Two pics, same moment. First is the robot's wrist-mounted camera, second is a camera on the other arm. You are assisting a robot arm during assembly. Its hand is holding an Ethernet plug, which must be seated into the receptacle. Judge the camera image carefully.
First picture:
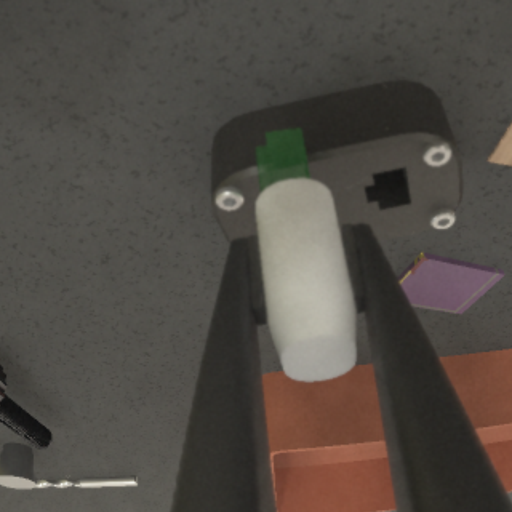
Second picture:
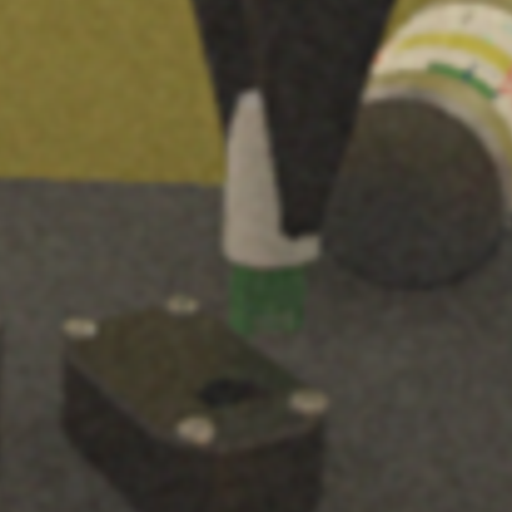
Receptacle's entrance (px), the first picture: (392, 189)
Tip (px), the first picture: (285, 151)
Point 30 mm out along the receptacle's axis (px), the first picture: (421, 310)
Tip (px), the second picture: (265, 326)
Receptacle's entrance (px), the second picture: (232, 393)
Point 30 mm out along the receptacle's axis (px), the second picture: (236, 230)
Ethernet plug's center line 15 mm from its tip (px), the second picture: (270, 252)
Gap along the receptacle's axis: 0.9 mm
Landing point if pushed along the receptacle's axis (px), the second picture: (265, 331)
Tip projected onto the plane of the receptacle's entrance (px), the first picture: (285, 148)

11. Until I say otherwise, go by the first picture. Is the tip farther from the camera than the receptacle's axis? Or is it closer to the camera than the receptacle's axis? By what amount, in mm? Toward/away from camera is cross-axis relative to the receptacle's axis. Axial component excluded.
17.4 mm closer

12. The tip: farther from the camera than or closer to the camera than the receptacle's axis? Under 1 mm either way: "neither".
Closer

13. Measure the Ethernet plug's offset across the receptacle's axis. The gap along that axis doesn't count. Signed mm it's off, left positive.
19.7 mm

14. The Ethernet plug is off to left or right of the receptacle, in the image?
Left

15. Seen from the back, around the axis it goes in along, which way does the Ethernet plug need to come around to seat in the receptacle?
Counterclockwise

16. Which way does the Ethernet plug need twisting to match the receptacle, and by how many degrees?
Counterclockwise, 8°

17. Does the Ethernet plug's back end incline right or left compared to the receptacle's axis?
Right

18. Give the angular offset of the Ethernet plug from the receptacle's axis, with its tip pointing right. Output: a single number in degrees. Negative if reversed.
-2

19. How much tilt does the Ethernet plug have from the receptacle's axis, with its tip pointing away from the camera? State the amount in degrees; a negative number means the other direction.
1
